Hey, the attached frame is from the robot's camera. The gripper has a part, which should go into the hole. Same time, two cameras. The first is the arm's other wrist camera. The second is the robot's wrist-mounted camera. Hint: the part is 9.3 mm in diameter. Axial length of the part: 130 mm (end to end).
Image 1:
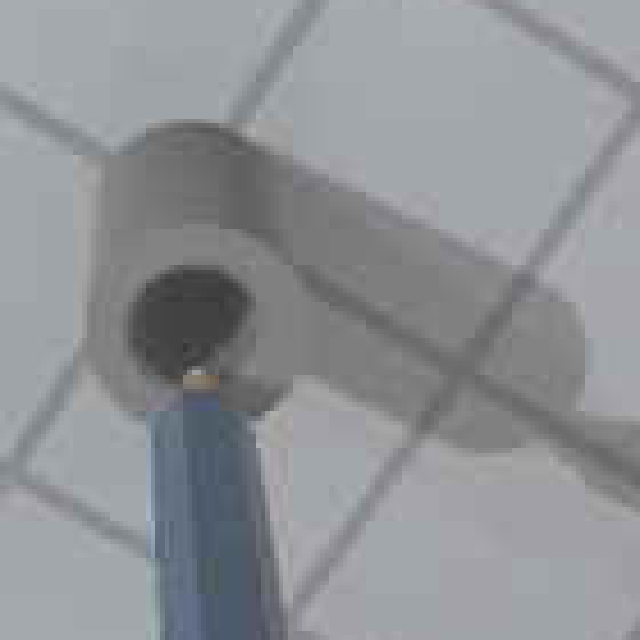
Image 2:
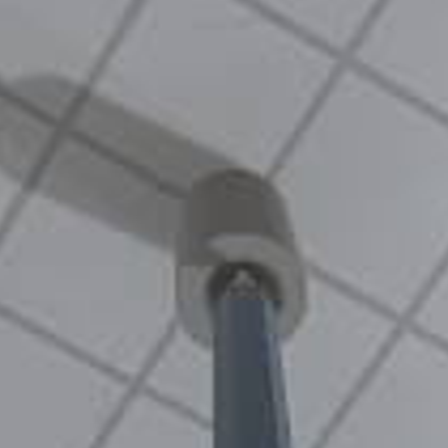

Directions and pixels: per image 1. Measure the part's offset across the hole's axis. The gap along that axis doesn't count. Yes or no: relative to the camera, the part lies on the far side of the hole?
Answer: Yes

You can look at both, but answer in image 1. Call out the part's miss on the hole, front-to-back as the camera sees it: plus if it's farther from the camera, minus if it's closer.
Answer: +4 mm

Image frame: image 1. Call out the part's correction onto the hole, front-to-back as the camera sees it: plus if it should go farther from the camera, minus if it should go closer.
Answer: -4 mm
